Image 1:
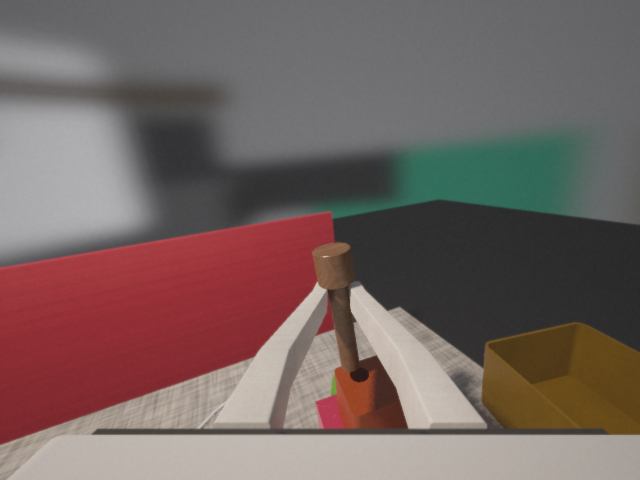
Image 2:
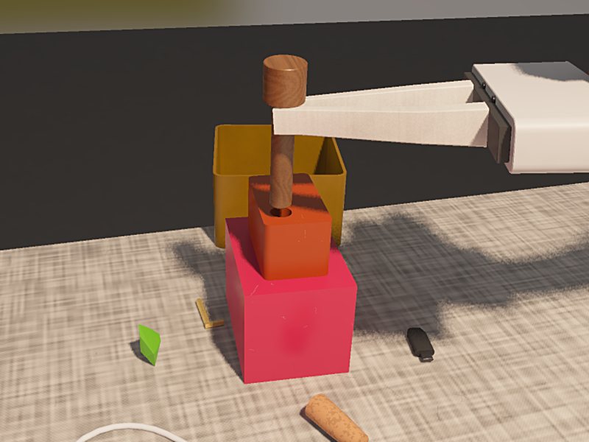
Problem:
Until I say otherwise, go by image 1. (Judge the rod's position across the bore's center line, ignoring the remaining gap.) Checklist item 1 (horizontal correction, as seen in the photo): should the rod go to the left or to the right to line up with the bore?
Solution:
Right
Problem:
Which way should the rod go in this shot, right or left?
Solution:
It should go right.
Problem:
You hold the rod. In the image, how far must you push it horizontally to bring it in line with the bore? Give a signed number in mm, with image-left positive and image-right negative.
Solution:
-6 mm
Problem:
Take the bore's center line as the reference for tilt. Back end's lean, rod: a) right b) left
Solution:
b
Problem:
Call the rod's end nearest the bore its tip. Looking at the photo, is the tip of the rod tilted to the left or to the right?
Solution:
To the right.
